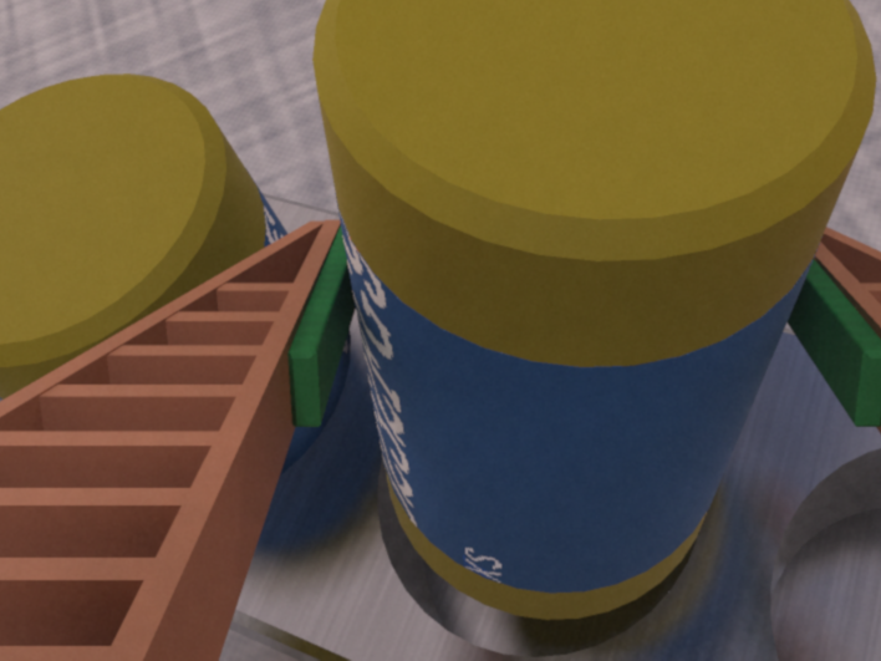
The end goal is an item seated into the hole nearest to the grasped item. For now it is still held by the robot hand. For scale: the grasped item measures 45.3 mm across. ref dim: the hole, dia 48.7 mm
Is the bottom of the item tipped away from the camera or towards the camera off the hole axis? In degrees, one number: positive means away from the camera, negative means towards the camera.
-1
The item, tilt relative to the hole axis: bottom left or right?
left
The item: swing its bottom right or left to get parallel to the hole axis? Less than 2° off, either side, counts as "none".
right
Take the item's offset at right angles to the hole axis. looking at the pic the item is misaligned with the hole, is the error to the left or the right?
to the right
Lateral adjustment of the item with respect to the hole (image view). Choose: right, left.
Left
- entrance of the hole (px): (536, 478)
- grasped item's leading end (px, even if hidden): (547, 457)
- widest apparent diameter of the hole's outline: 332 px
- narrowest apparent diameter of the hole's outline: 320 px
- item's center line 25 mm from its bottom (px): (556, 367)
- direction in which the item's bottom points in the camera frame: [0.00, 0.64, 0.77]
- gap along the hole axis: 8.0 mm
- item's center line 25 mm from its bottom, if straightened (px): (519, 384)
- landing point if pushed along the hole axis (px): (555, 476)
